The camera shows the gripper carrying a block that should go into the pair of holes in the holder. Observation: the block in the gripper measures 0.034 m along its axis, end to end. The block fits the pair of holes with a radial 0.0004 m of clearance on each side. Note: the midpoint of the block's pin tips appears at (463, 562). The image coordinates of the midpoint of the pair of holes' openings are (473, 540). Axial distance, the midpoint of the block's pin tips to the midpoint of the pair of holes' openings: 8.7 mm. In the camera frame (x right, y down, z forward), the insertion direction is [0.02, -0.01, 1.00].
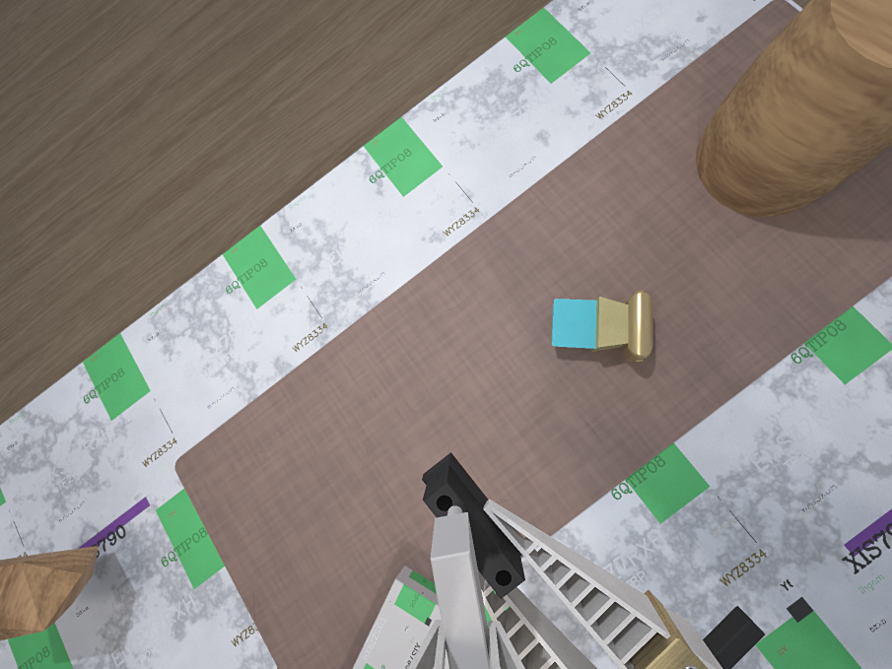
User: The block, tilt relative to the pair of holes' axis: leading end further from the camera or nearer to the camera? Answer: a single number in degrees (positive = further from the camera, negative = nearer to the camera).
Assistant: 1

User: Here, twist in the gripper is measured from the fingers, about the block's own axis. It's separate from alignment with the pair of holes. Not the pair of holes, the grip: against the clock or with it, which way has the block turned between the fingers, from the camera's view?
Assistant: against

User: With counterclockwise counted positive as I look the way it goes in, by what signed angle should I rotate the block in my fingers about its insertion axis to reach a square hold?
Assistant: -11°

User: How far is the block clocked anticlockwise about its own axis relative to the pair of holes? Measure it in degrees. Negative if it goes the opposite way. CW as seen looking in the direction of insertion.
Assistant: -28

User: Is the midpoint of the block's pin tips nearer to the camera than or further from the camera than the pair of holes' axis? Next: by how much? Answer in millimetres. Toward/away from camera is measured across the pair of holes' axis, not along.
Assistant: further, 2.0 mm

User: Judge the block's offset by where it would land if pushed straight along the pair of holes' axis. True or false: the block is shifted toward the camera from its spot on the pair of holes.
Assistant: False

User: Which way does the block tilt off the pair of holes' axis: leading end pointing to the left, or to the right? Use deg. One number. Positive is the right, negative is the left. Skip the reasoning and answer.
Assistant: -2
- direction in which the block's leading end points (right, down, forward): [-0.01, 0.01, 1.00]
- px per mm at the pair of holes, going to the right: 3.2
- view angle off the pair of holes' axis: 28°
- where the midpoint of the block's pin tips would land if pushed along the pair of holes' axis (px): (464, 546)
